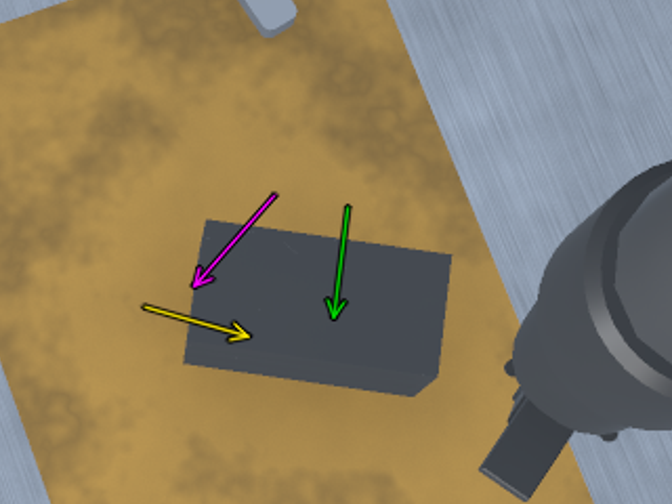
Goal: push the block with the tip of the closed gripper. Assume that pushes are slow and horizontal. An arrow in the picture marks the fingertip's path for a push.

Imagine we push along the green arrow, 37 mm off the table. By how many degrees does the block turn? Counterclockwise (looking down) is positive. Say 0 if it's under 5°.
-26

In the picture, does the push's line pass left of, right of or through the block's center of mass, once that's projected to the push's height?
Right of it

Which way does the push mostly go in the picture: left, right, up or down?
down
